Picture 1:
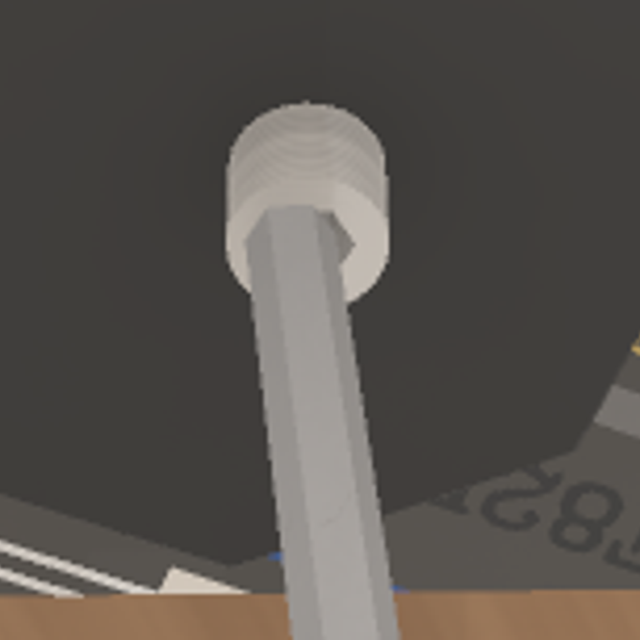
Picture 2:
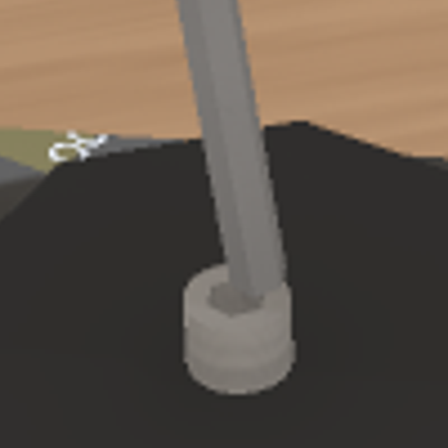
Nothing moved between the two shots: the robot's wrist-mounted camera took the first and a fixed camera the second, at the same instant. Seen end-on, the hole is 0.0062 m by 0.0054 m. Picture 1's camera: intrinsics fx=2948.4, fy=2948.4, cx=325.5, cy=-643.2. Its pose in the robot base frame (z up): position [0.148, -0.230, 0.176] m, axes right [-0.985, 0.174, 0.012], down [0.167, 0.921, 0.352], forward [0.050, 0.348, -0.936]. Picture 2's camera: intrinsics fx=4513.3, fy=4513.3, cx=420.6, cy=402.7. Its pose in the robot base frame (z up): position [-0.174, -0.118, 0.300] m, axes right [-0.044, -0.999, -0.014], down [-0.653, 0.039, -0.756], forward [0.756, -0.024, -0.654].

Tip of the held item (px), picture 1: (289, 232)
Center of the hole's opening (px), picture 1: (307, 245)
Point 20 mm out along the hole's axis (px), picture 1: (309, 462)
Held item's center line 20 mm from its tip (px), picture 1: (322, 472)
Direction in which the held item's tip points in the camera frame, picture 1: [-0.11, -0.42, 0.90]
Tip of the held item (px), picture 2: (258, 279)
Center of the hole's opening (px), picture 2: (236, 297)
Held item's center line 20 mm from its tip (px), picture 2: (231, 129)
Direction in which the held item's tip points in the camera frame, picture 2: [0.11, 0.69, 0.71]
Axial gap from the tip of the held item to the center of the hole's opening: 1.5 mm
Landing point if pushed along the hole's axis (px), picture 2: (259, 291)
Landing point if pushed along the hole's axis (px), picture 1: (289, 218)
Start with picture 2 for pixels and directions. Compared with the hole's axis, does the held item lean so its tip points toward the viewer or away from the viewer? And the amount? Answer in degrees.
5 deg away
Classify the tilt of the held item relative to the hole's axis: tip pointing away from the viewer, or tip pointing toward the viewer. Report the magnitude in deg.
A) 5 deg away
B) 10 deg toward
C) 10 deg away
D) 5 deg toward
A
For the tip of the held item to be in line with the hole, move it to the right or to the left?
Left
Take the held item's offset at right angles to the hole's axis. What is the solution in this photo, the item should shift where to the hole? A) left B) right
A
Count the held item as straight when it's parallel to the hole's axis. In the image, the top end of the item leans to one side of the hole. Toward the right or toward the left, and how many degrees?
Toward the left, 6°
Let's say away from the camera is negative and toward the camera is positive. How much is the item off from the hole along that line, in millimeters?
-0.7 mm
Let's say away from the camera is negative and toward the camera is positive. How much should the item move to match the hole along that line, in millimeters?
+0.7 mm
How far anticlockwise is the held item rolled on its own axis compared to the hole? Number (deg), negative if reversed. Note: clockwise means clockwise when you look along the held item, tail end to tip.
0
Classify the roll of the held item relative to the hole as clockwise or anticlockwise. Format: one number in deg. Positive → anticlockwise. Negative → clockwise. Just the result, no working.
0
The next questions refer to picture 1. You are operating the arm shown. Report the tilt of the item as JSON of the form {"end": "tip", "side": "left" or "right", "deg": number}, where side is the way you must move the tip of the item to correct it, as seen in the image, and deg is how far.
{"end": "tip", "side": "right", "deg": 5}
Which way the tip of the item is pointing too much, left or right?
It points too much to the left.
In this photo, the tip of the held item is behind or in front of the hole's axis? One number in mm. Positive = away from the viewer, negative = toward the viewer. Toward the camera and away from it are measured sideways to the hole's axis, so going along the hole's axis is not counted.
-2.1
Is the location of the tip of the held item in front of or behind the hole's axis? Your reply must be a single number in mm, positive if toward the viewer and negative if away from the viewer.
2.1
